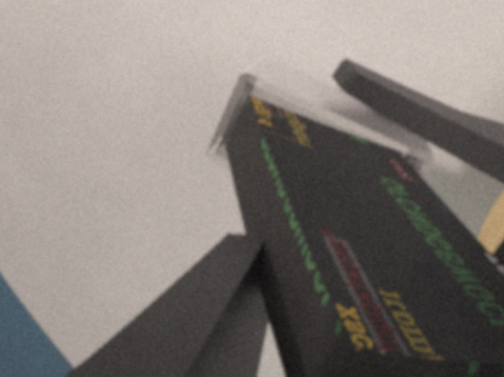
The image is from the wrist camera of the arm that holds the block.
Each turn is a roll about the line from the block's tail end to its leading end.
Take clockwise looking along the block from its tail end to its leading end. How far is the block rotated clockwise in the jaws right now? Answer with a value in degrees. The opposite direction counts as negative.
27.4

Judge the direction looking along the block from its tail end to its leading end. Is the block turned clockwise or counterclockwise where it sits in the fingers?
Clockwise
